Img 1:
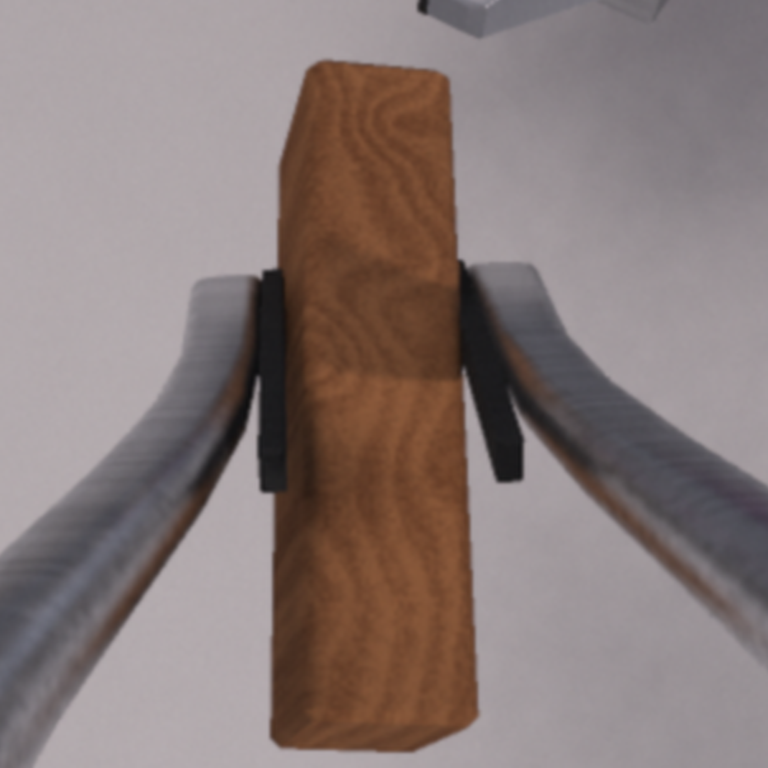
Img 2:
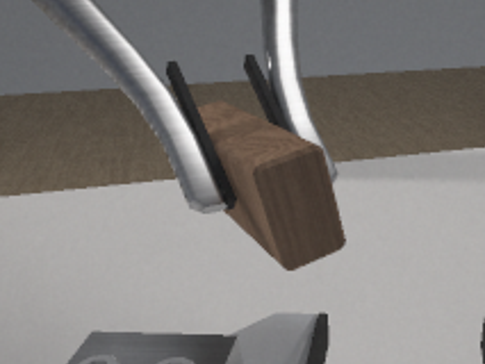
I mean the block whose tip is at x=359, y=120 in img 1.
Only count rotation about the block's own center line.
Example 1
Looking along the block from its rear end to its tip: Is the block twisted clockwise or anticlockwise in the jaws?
clockwise
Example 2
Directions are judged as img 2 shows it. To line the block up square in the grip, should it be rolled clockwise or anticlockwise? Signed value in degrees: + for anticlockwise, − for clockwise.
-10
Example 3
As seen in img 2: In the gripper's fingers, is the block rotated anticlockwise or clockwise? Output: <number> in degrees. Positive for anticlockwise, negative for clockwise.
+10
